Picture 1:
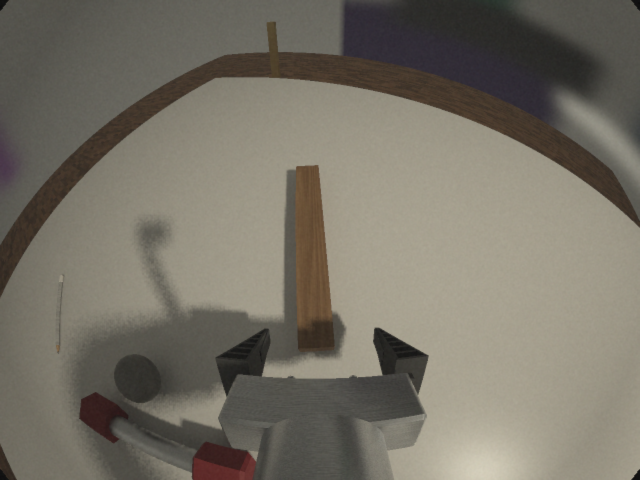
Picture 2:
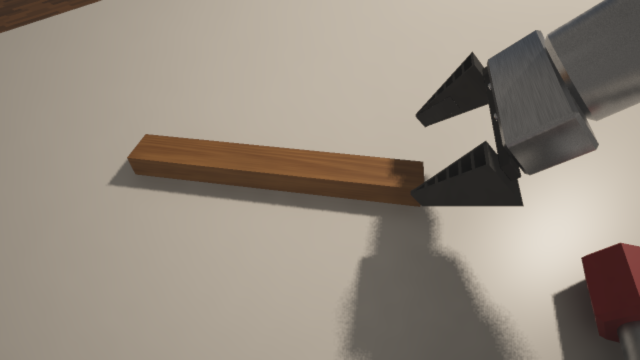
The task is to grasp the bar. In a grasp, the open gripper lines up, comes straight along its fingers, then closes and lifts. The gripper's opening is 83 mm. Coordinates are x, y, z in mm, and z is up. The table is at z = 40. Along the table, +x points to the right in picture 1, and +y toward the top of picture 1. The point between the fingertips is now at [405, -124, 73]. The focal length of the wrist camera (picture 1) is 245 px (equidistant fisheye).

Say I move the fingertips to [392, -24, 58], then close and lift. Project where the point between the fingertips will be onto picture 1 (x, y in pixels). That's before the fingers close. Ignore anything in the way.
[308, 243]

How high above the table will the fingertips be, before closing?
18 mm

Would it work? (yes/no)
yes

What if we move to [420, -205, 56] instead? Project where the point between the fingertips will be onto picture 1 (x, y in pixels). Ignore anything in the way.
[340, 433]

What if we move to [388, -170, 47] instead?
[301, 393]

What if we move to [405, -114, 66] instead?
[321, 327]

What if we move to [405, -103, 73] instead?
[321, 312]

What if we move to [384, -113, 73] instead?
[295, 323]

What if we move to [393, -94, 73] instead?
[307, 302]

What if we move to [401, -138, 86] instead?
[316, 352]
